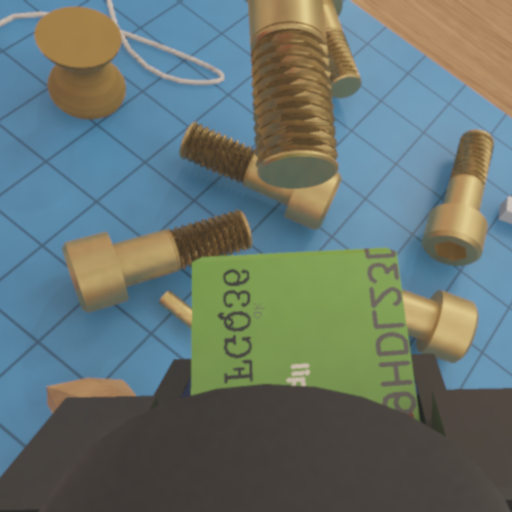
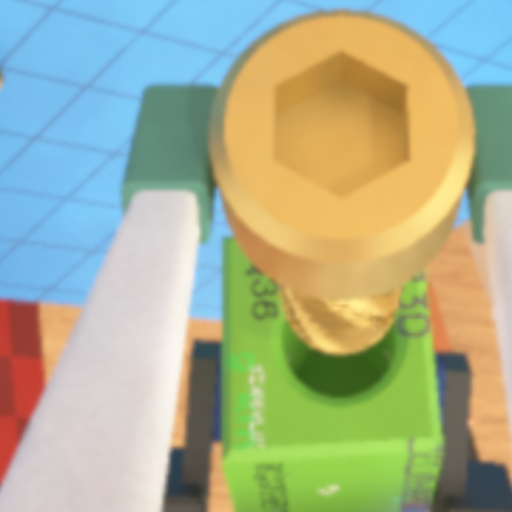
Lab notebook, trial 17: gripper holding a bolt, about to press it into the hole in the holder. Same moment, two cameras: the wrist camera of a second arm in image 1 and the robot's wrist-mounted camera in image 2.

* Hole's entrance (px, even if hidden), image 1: x=305, y=285
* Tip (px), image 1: x=298, y=173
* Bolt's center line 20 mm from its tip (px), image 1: x=292, y=98
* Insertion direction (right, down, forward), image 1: [0.09, 0.92, -0.39]
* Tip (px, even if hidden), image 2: x=340, y=294
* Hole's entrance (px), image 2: x=339, y=334
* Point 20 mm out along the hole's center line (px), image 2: x=339, y=293
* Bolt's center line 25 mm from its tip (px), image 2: x=340, y=251
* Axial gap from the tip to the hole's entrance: 27.3 mm
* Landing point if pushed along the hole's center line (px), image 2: x=339, y=349
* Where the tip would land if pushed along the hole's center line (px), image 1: x=305, y=281
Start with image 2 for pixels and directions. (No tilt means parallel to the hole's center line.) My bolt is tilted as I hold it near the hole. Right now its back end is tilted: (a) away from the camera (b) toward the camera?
b
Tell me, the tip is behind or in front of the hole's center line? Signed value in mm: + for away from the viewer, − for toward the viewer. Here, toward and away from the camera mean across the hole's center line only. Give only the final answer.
-2.8
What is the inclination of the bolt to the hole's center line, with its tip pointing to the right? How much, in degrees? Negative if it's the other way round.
0
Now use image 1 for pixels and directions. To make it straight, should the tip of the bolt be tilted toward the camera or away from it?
The tip should be tilted 6° toward the camera.
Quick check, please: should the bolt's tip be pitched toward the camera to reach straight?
Yes
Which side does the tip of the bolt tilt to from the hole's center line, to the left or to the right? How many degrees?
0°
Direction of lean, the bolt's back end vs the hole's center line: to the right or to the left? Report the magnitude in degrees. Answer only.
0°
